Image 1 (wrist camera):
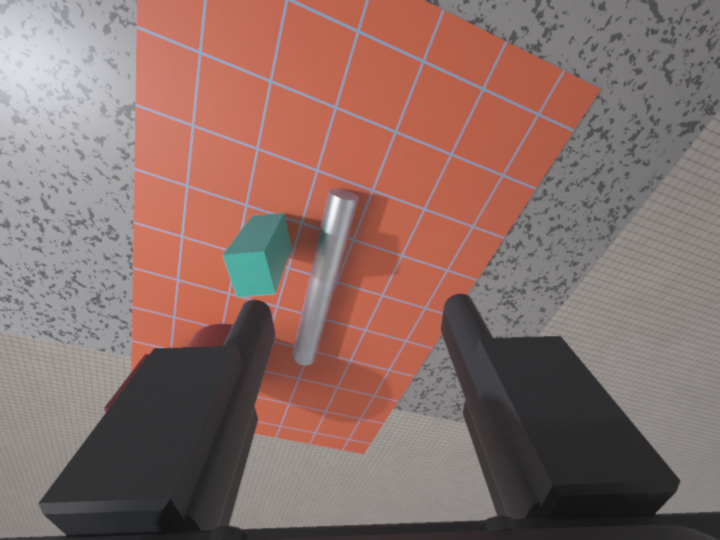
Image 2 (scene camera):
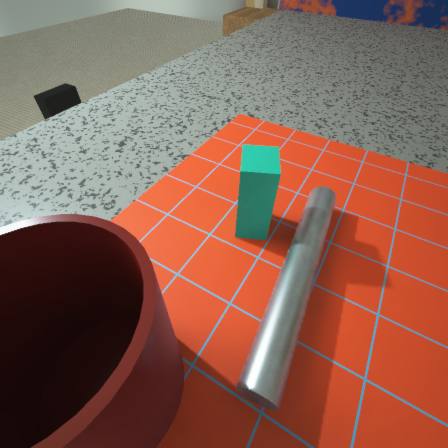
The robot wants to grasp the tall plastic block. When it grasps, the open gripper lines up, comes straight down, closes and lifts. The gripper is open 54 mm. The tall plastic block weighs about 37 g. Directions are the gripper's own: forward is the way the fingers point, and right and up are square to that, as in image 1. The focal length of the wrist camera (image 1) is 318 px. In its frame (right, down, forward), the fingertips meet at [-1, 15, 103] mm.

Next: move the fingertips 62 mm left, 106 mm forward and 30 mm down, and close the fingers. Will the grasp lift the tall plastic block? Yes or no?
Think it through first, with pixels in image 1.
Open fingertips: [219, 255] and [302, 252]
Their height above the table: 32 mm
Way in: clear.
The fingers overlap it by 29 mm from their tips.
Width at the pads: 23 mm
Once gripped, the pads press on it head-on.
Weight: about 37 g
Center of mass: [262, 251], 1 mm horizontally from the middle of where it's gripped
The pads can hold that.
Answer: Yes
